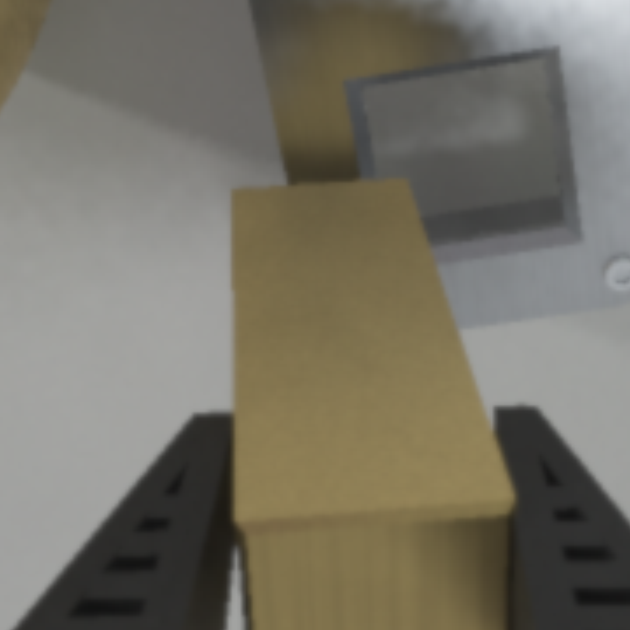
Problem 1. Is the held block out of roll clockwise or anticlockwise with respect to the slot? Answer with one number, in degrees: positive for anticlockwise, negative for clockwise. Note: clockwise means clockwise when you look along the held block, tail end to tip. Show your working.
Across its tip, its midline runs from [242, 266] to [400, 256]
Matched to the slot, that would run from [244, 276] to [399, 245]
So it's rolled about 8° clockwise
Answer: -8

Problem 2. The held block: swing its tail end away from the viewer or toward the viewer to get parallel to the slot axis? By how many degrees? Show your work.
Tip at [322, 261]
50 mm back along its center line: [353, 457]
If it were straight, that would be at [304, 468]
The difference has a component of 7.7 px toward the viewer
At about 8.3 px/mm, that's 7.7 / 8.3 = 0.9 mm
Its tail end leans asin(0.9 / 50) = 1° that way, so its tip points away from the viewer
Answer: 1 deg away

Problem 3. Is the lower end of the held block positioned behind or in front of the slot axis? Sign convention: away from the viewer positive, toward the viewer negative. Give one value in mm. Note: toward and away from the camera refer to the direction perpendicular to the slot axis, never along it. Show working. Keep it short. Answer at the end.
Tip at [322, 261], slot at [466, 163]
Gap along the axis ≈ 6.1 mm
Pushed straight in, it lands at [323, 242]
Its miss has a component of 75.1 px away from the viewer
Scale that way ≈ 6.74 px/mm
Offset = 75.1 / 6.74 = 11.1 mm
Answer: 11.1

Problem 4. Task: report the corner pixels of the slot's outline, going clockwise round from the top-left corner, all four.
[360, 92], [546, 62], [567, 232], [390, 259]

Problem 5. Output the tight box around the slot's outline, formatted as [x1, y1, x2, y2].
[360, 62, 567, 259]

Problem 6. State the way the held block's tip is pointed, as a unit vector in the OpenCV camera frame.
[-0.11, -0.38, 0.92]

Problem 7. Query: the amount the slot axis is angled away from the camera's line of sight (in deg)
21

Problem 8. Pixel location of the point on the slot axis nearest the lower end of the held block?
[468, 180]
